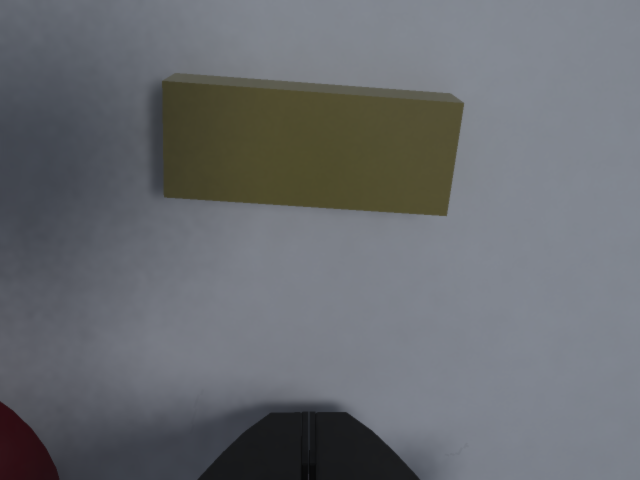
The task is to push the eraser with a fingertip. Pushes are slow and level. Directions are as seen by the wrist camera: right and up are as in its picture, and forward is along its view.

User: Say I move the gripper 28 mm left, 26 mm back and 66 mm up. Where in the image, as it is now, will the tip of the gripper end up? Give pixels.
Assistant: (144, 96)

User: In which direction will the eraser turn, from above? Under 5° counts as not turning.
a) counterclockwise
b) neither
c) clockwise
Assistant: c
